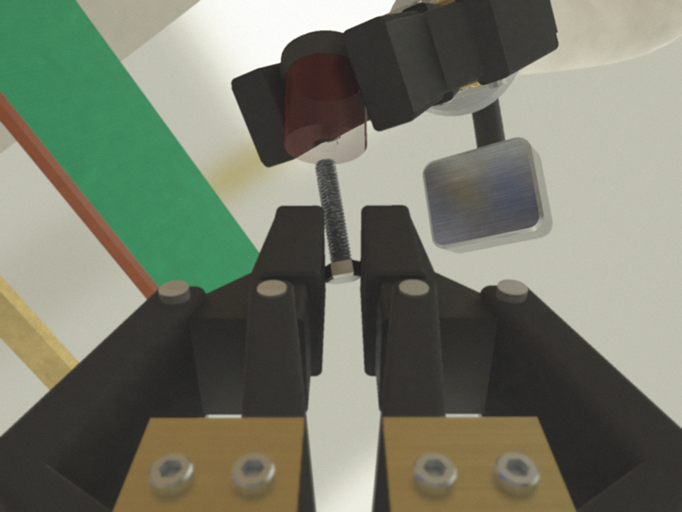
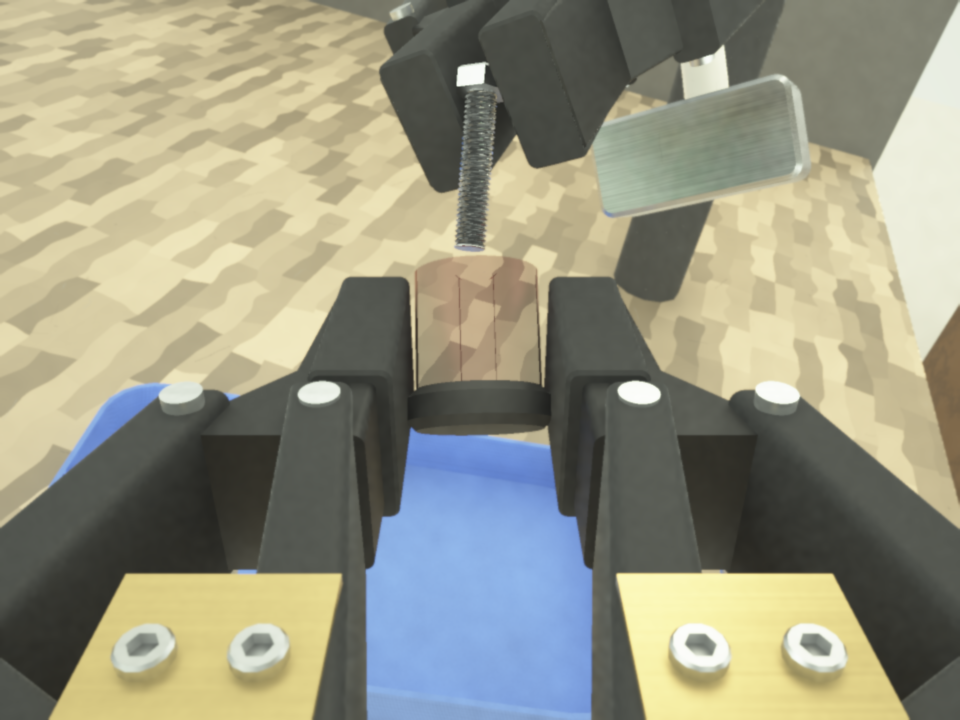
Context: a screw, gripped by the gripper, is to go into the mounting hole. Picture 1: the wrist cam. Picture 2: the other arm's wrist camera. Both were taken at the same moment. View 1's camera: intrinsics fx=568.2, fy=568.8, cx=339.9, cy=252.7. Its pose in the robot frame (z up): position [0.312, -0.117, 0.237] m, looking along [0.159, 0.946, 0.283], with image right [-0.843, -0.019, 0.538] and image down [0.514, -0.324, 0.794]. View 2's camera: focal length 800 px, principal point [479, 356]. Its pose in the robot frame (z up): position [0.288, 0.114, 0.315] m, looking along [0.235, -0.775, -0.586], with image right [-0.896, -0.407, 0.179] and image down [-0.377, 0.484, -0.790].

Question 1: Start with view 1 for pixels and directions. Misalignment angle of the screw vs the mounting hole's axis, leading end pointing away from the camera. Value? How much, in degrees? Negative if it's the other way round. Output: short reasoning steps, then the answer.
Leading end at [324, 163]
20 mm back along its center line: [339, 247]
If it were straight, that would be at [324, 246]
The difference has a component of 1.8 px away from the camera
At about 1.48 px/mm, that's 1.8 / 1.48 = 1.2 mm
Its back end leans asin(1.2 / 20) = 3° that way, so its leading end points toward the camera
Answer: -3

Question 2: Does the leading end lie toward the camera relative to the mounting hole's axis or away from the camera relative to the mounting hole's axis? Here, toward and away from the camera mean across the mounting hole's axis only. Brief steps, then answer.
View 1: leading end at [324, 163], mounting hole at [325, 145]
View 2: leading end at [469, 249], mounting hole at [475, 273]
Let g be the gap along the axis, d the offset away from view 1's camera, and s the offset to the right in view 1
s ≈ -0.2 mm
In view 1 it looks 3.8 mm out along the axis: 0.88 g + 0.48 d = 3.8
In view 2 it looks -0.9 mm across the axis (right is positive): -0.53 d + 0.85 s = -0.9
Solving: g = 3.6 mm, d = 1.4 mm
Answer: away

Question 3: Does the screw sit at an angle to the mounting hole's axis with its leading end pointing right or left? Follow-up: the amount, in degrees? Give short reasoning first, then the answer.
Leading end at [324, 163]
20 mm back along its center line: [339, 247]
If it were straight, that would be at [324, 246]
The difference has a component of 14.7 px right
At about 4.6 px/mm, that's 14.7 / 4.6 = 3.2 mm
Its back end leans asin(3.2 / 20) = 9° that way, so its leading end points left
Answer: 9 deg left
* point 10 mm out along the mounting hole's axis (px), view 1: [325, 186]
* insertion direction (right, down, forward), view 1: [0.00, -0.95, 0.31]
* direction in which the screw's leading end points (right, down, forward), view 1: [-0.16, -0.96, 0.25]
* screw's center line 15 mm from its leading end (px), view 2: [477, 152]
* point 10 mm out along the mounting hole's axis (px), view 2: [474, 211]
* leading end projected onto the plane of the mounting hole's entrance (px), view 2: [470, 272]
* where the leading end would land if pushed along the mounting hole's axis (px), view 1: [324, 148]
